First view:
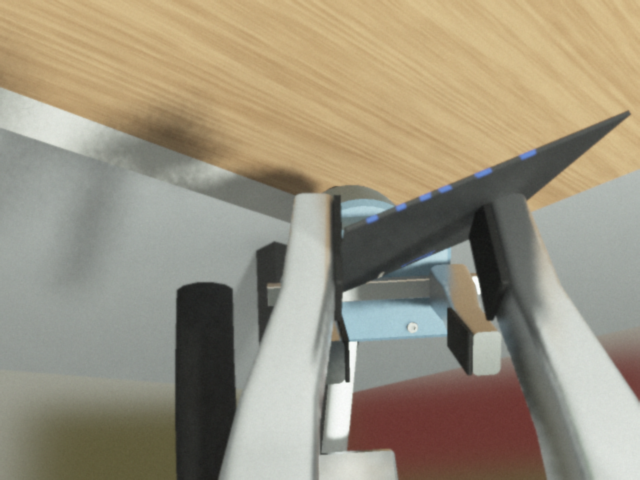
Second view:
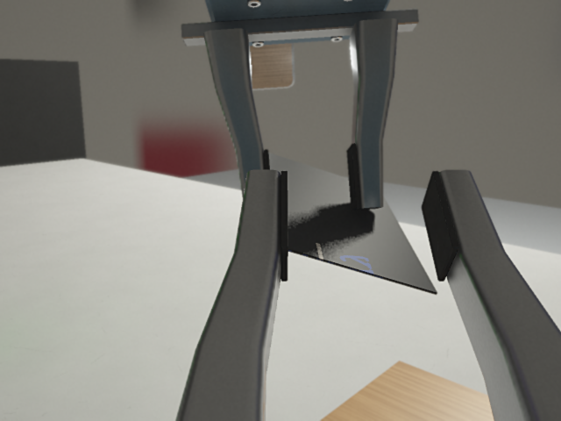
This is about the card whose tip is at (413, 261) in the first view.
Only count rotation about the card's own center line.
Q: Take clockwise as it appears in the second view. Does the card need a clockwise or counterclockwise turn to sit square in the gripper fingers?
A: Counterclockwise
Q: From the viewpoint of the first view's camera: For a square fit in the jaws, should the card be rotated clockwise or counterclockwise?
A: Clockwise
